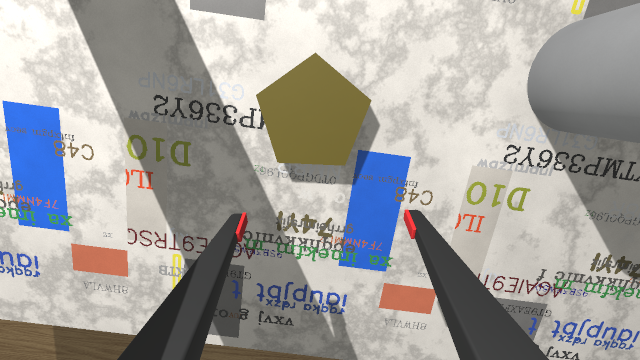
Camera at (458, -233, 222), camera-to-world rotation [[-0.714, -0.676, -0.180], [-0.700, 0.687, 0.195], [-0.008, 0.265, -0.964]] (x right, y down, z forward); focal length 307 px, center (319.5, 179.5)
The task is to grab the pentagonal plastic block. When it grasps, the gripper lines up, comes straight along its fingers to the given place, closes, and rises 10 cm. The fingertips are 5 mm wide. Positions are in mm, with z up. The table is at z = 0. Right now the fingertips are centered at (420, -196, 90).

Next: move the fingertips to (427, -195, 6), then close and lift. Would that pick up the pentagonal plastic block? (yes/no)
no

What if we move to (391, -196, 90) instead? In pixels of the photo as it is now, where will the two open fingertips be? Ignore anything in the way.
(292, 256) and (444, 253)

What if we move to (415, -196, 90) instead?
(256, 224) and (411, 221)
